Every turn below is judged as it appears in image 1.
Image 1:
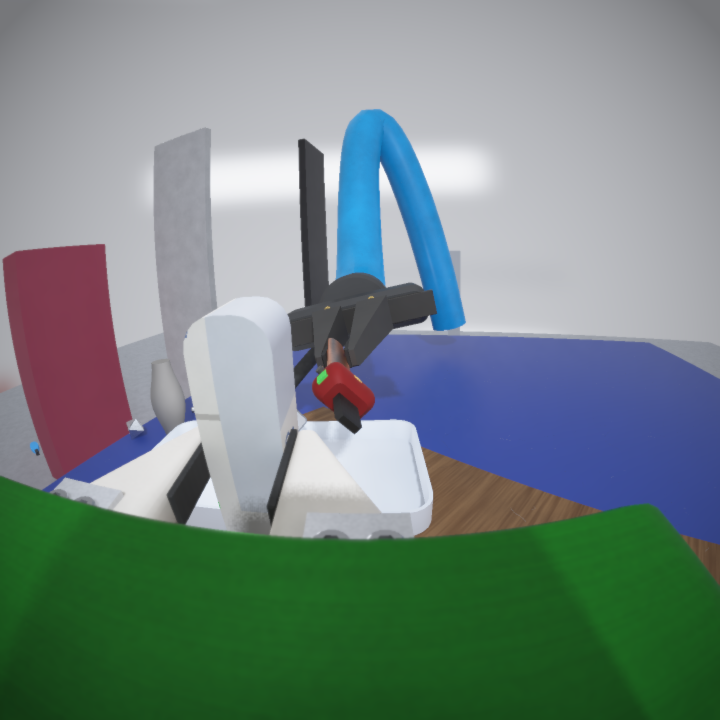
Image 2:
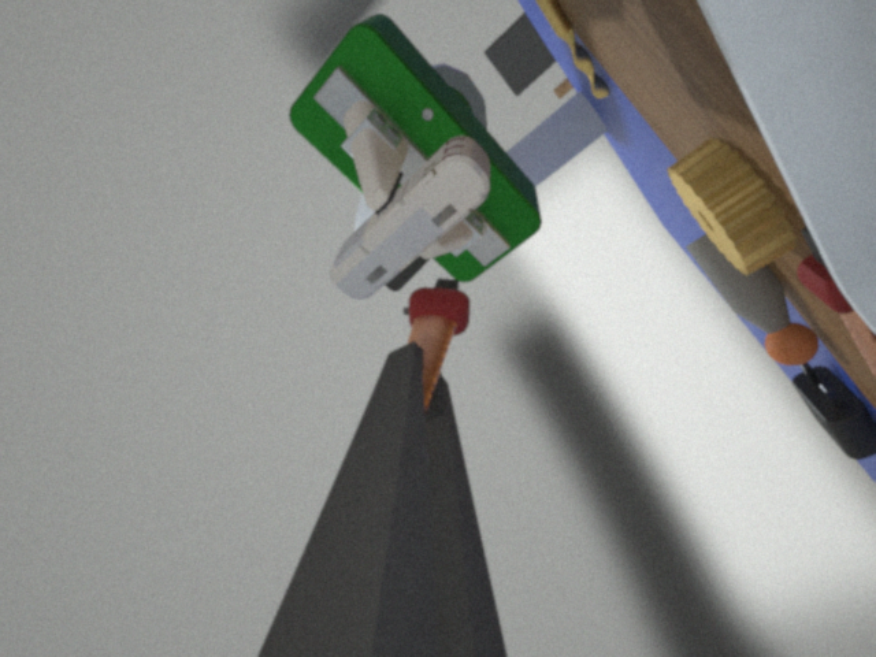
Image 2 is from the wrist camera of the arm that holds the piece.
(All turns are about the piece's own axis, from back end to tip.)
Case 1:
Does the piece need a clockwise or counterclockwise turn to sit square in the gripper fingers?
Clockwise
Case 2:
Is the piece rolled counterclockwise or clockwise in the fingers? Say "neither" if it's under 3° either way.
Counterclockwise
